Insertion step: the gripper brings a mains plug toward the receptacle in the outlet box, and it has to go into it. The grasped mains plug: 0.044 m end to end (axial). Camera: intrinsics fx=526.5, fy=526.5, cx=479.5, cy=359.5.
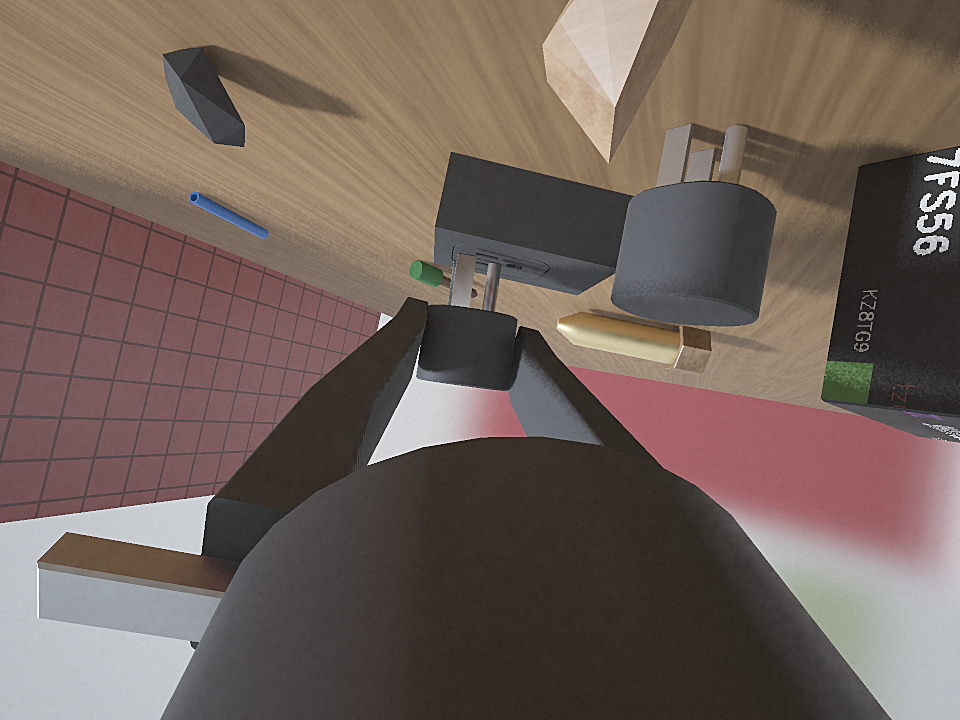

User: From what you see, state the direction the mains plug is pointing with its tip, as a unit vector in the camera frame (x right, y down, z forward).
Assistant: [0.14, -0.99, 0.03]

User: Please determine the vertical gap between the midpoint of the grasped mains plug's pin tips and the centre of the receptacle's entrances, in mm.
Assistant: 2.4 mm

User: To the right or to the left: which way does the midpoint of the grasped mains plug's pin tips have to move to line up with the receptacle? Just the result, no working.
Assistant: right

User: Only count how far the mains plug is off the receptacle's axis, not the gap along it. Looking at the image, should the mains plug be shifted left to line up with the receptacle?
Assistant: No

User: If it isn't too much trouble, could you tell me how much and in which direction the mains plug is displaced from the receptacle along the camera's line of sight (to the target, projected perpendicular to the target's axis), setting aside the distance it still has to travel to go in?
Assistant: 7.8 mm toward the camera

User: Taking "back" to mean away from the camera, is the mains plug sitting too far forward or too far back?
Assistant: too far forward

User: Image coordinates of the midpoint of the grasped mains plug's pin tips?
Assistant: (479, 260)

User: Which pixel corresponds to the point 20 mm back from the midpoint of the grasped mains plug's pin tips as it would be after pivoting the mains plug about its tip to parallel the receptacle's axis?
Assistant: (467, 315)

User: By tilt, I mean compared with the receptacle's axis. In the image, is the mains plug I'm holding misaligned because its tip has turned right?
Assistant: No

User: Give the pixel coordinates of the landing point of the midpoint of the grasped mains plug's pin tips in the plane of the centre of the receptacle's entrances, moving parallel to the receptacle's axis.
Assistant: (480, 254)

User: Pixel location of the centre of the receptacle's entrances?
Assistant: (499, 263)
